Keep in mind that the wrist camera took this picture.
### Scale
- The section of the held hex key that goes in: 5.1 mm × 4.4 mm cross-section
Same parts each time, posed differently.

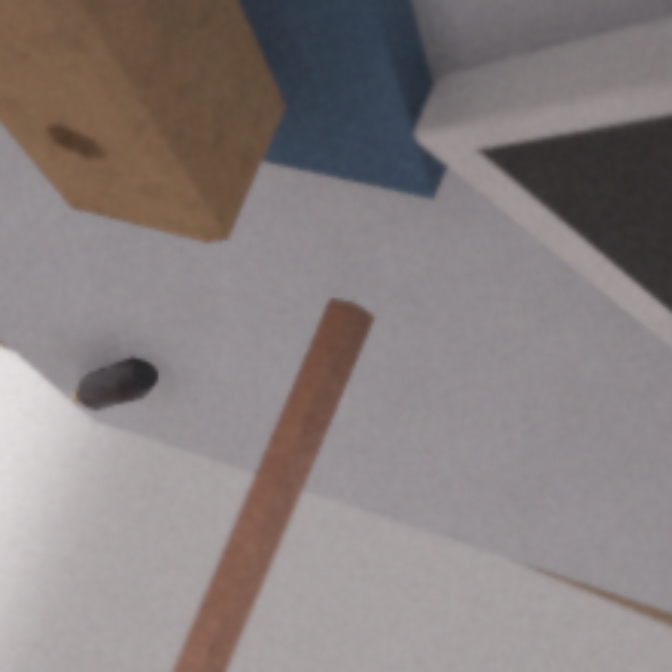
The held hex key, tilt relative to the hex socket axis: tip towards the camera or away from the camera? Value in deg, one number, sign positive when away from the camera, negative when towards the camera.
0
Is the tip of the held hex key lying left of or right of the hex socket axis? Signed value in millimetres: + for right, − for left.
27.7
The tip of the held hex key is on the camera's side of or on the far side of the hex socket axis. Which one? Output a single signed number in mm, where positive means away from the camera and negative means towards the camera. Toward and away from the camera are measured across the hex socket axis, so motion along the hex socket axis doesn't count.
6.4
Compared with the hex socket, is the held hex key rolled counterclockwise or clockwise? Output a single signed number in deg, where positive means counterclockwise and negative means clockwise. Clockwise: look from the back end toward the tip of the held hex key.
-20

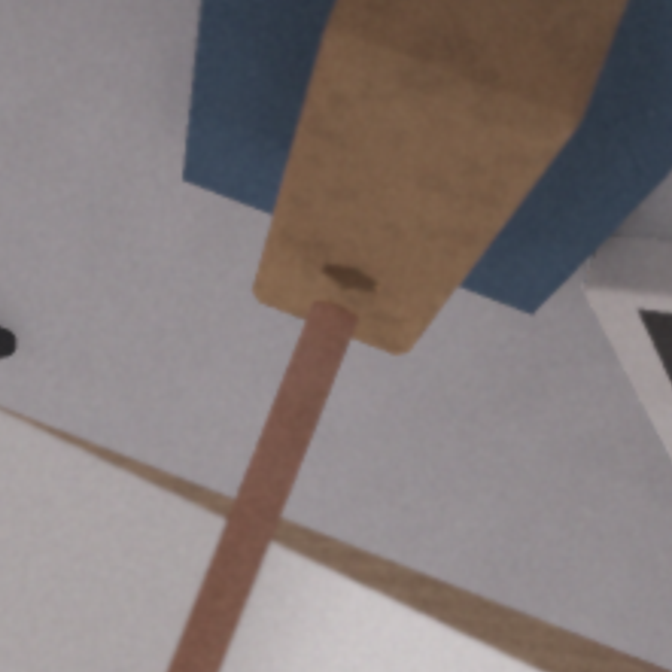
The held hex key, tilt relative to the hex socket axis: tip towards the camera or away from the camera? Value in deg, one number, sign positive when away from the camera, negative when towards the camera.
0
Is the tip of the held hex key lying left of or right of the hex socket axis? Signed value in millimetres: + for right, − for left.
-0.2
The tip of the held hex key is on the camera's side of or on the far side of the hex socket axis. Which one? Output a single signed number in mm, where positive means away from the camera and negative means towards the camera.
0.2
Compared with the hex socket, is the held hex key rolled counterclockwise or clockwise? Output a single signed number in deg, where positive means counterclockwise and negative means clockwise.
0

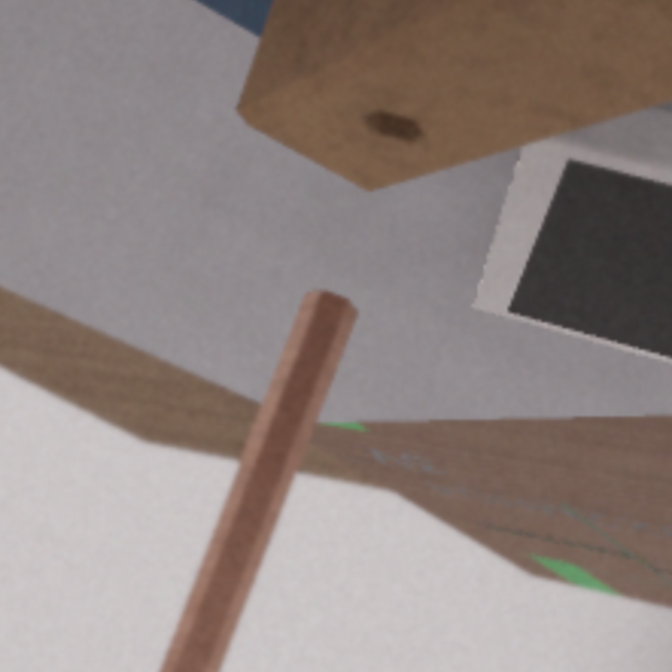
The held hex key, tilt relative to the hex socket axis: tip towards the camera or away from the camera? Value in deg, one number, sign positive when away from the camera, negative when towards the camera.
1
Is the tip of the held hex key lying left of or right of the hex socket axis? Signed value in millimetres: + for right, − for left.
-0.1
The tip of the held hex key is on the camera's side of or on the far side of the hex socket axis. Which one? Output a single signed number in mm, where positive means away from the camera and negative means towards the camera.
0.0
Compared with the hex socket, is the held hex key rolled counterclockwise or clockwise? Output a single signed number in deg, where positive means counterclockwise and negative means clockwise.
-3

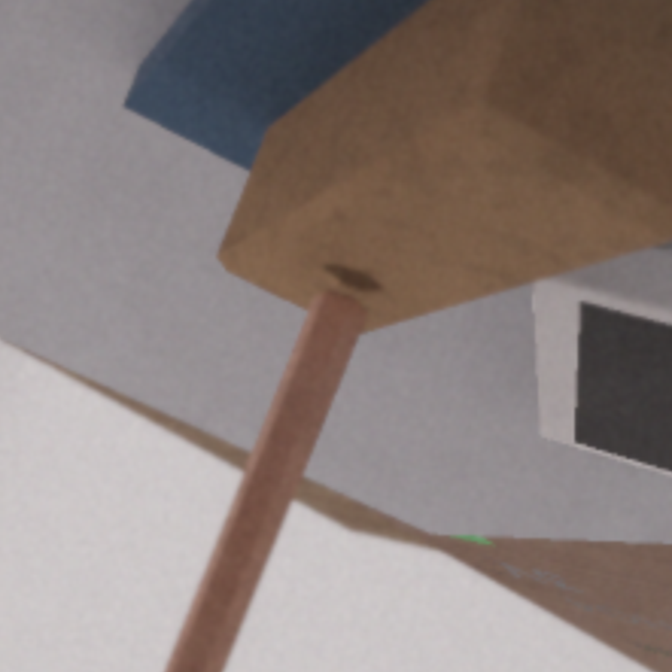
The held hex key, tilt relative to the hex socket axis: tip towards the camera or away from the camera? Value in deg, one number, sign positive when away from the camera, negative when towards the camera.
0
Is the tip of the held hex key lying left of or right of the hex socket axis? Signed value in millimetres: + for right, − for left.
0.0
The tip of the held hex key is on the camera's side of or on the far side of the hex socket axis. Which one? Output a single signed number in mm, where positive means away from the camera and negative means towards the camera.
0.0
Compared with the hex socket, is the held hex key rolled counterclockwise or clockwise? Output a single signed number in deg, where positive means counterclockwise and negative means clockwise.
0

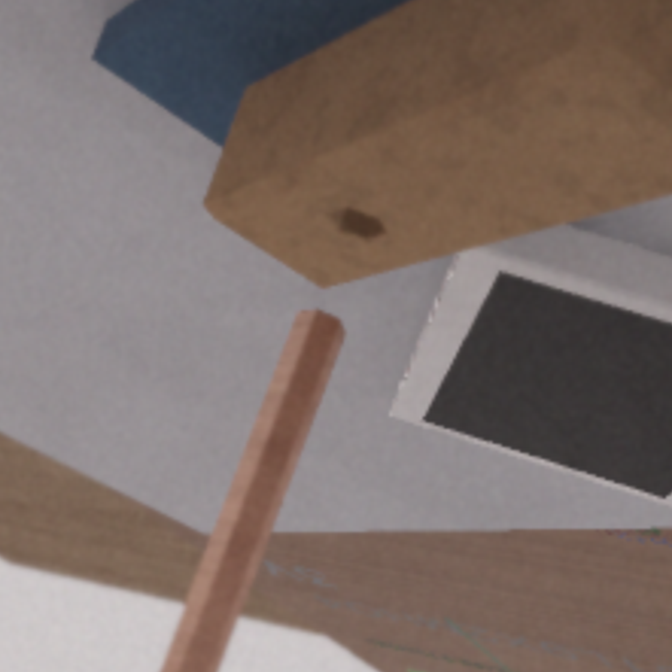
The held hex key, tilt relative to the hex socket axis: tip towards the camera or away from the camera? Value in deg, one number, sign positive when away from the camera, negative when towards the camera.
1
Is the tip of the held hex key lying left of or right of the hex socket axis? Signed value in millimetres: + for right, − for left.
-0.1
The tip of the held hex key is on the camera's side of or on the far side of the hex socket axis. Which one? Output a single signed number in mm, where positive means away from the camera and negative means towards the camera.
0.0
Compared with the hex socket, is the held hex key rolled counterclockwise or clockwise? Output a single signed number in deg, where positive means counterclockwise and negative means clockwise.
-8

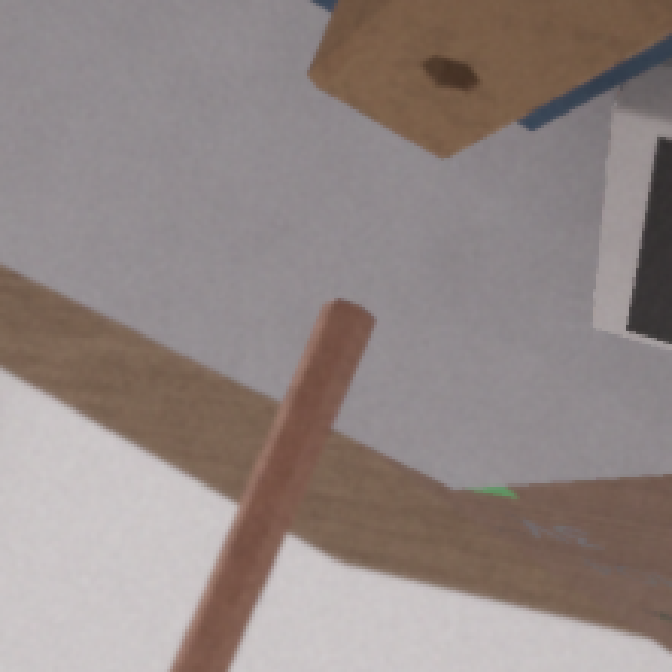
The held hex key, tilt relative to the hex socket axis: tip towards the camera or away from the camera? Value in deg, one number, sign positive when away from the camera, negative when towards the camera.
0
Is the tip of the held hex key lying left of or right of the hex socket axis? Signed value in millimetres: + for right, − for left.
0.0
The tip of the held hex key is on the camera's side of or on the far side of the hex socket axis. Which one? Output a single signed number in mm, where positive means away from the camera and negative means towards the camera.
0.0
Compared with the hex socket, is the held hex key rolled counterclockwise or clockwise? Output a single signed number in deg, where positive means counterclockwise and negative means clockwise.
0

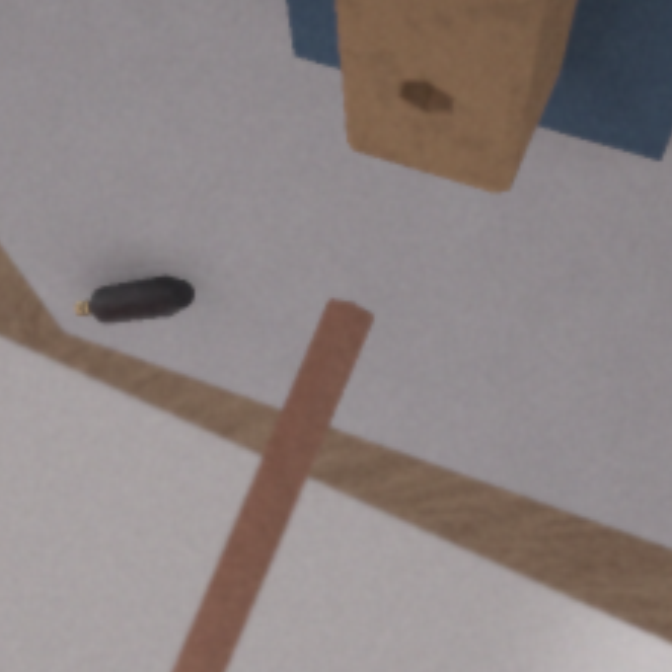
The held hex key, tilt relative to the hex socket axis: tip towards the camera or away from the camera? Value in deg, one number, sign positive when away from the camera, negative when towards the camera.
0
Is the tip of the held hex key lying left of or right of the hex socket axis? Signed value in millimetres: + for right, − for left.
1.4
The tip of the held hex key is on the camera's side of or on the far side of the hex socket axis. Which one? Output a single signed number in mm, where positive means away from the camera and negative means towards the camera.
-0.8
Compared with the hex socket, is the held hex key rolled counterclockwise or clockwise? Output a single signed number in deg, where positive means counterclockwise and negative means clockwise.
-8
